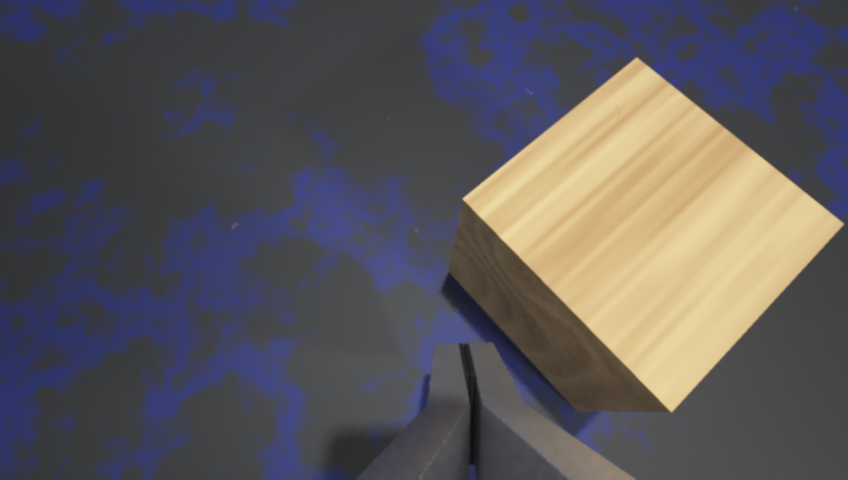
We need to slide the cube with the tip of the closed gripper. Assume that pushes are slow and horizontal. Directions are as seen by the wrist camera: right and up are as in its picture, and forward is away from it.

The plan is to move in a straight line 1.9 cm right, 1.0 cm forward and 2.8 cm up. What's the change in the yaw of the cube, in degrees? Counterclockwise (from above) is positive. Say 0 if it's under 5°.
-19
